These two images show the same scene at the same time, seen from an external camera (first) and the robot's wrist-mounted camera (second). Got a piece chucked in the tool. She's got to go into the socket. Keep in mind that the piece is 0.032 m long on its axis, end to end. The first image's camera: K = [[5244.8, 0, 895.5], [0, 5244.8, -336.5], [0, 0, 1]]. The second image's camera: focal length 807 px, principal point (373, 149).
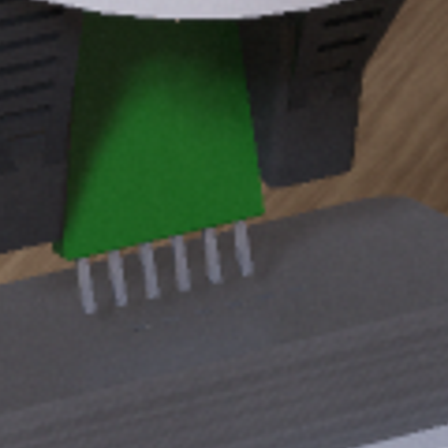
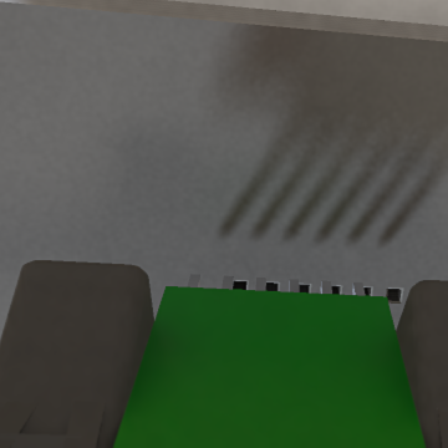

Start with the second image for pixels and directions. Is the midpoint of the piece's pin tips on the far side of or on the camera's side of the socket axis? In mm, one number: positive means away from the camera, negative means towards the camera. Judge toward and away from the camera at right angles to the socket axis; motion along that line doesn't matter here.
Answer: -2.5
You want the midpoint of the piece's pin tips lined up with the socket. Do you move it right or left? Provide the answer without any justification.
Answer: right
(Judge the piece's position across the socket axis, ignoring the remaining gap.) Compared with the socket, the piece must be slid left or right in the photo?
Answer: Right
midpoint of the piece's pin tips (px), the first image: (168, 292)
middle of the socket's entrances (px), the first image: (219, 308)
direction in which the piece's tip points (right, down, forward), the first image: [0.12, 0.98, 0.16]
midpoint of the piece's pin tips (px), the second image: (277, 282)
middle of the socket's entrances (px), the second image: (317, 292)
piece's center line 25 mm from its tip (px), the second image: (273, 422)
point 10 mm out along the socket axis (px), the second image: (321, 337)
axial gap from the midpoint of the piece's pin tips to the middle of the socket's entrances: 2.4 mm
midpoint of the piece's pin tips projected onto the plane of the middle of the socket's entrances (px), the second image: (277, 273)
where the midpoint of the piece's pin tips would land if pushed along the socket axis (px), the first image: (171, 314)
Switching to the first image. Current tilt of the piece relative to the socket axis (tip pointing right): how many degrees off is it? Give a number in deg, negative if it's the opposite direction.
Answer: 0.2
